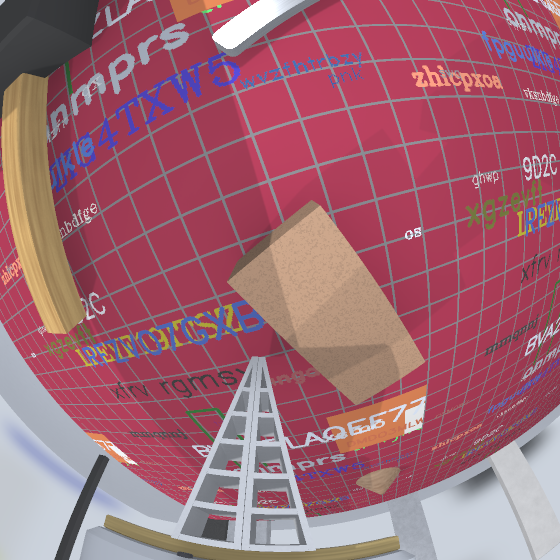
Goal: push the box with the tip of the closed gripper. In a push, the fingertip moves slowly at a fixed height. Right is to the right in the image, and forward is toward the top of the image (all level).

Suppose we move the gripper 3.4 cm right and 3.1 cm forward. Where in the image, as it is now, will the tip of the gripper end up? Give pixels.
(330, 316)

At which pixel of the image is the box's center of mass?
(339, 315)

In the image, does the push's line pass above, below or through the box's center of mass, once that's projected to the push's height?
Through it

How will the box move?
It slides along with almost no turn.

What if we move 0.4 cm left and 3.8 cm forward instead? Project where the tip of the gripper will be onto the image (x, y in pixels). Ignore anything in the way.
(245, 302)
